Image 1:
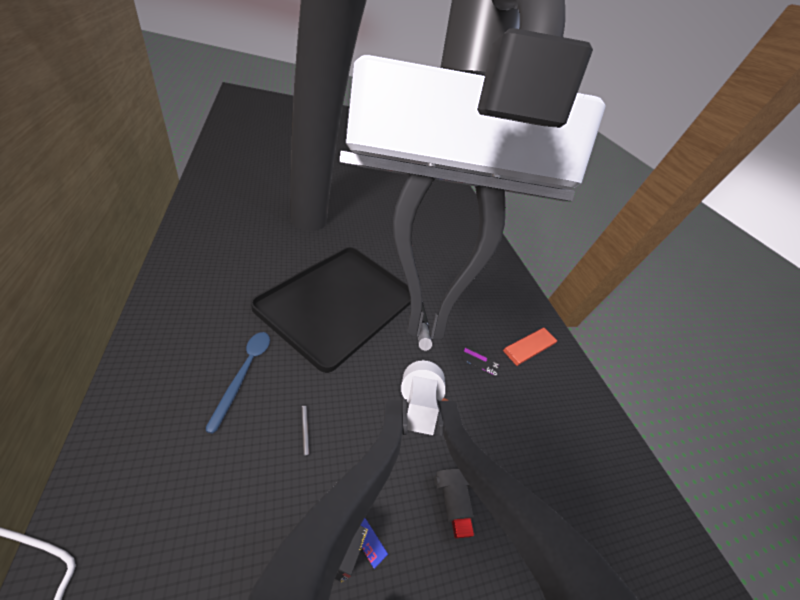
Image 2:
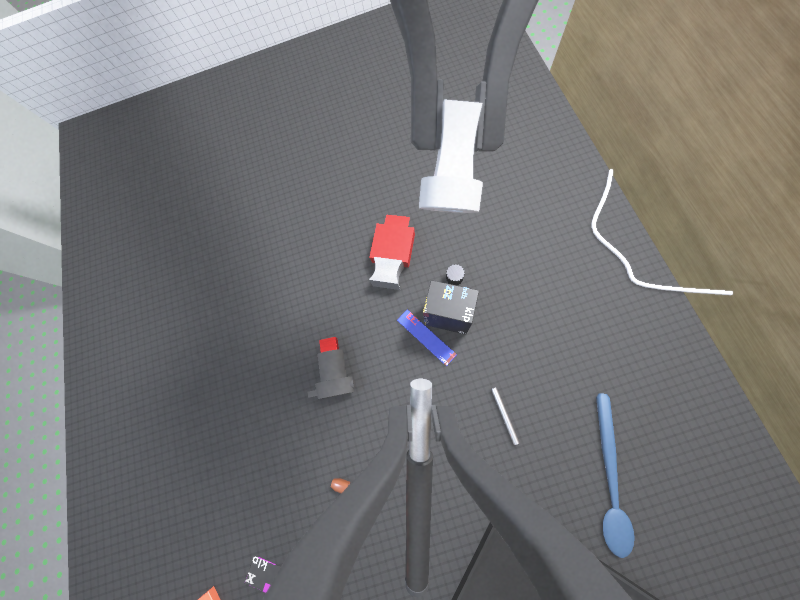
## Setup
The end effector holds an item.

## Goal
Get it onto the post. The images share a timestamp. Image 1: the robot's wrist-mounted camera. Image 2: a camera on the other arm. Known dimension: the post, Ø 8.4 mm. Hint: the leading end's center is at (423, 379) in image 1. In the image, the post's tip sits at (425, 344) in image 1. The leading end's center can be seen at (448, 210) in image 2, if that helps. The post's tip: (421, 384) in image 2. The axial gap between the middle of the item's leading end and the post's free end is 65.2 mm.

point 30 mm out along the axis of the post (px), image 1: (429, 363)
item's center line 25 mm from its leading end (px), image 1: (421, 413)
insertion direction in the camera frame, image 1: [0.01, -0.22, 0.97]
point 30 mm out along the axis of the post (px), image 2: (422, 311)
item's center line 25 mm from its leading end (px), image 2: (458, 121)
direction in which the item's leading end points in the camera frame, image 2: [-0.08, 0.97, 0.22]
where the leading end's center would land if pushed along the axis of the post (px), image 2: (440, 394)
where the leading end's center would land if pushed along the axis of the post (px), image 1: (417, 332)
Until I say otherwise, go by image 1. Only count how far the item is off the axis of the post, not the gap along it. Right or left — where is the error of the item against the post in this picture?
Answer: Left
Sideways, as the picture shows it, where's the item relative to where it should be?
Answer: Too far left
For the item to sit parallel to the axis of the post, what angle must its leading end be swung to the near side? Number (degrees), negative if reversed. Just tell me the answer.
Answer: -3
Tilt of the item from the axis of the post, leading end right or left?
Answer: right
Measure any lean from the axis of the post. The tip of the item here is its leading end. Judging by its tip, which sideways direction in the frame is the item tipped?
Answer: Right
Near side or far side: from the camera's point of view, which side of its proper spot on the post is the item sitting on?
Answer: Near side
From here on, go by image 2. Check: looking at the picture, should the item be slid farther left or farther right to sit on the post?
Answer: Farther left
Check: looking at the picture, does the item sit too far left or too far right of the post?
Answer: Too far right
